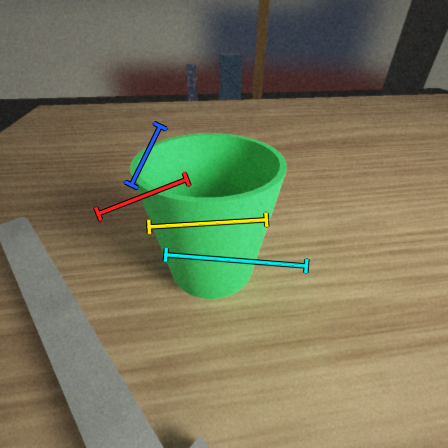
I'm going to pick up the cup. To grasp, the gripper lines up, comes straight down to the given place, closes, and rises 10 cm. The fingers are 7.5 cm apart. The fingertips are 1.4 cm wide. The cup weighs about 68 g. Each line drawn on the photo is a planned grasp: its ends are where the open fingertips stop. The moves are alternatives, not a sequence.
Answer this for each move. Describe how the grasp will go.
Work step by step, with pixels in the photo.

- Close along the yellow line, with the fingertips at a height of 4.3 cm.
Open fingertips: (149, 226) and (266, 219)
Way in: a finger hits the cup at (133, 172).
Answer: A finger hits the cup on the way in.

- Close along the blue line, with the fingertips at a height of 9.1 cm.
Open fingertips: (160, 126) and (131, 184)
Way in: clear.
Between the pads: nothing. They close 0.7 cm short of it.
Answer: The fingers miss it, and close on air.
